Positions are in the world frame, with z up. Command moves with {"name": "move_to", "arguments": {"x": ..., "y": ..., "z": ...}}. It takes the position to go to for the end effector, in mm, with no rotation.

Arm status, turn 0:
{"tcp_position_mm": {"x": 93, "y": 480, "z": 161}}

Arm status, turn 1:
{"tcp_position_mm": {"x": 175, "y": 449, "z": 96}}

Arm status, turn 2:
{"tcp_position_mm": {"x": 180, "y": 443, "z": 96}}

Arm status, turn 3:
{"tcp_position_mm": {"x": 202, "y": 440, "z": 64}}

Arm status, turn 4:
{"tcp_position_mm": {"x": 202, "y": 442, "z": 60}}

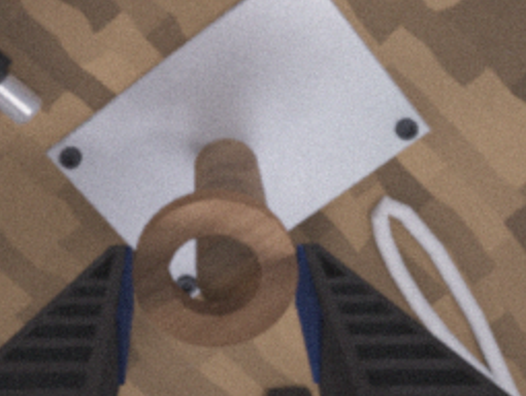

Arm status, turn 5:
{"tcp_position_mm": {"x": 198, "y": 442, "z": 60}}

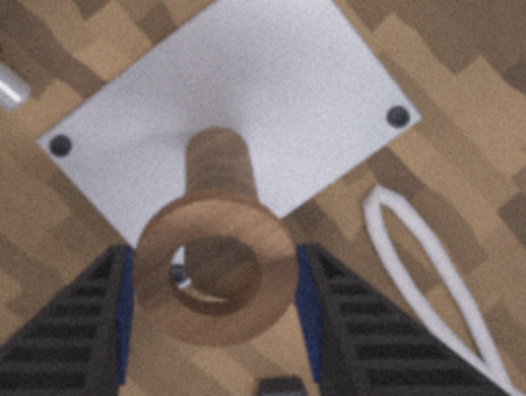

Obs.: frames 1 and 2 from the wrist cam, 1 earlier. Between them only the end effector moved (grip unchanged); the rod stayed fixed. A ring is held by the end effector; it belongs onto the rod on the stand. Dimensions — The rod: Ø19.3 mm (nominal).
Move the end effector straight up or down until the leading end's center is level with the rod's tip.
{"name": "move_to", "arguments": {"x": 198, "y": 442, "z": 60}}

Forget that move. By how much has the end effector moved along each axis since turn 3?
{"x": -4, "y": 2, "z": -4}
